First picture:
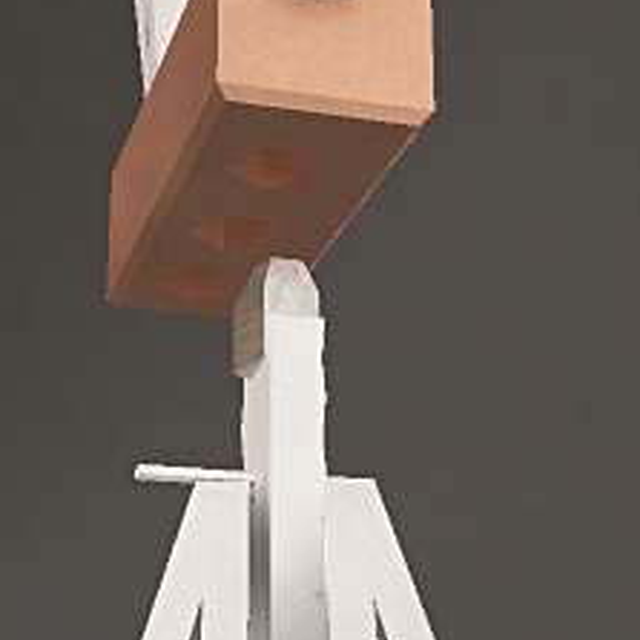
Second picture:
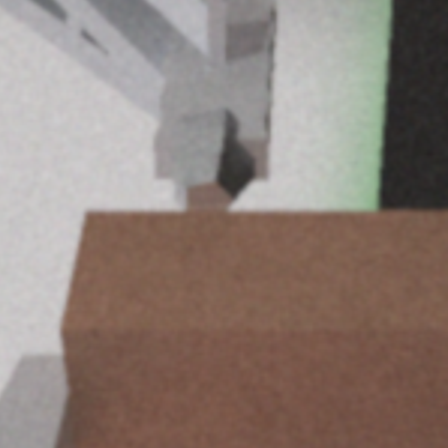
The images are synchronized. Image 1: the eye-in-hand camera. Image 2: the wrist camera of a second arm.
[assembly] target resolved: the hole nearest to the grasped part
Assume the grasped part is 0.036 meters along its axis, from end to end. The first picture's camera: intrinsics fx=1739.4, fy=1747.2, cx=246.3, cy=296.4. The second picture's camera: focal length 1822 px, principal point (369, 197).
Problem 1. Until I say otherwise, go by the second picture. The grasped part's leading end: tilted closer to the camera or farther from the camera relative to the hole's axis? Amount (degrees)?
0 degrees
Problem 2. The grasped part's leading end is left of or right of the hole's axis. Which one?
left
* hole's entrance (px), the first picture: (274, 168)
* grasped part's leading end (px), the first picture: (281, 267)
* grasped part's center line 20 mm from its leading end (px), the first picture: (282, 495)
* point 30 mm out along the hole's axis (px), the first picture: (272, 495)
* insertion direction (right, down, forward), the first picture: [0.01, -0.93, 0.37]
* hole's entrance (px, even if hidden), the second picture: (247, 283)
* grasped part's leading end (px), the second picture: (207, 200)
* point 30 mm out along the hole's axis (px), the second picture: (264, 91)
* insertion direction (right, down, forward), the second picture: [0.00, 0.58, -0.81]
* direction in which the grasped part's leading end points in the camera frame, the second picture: [0.02, 0.58, -0.82]
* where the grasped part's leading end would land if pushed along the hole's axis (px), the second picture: (197, 279)
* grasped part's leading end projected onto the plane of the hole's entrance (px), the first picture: (282, 148)
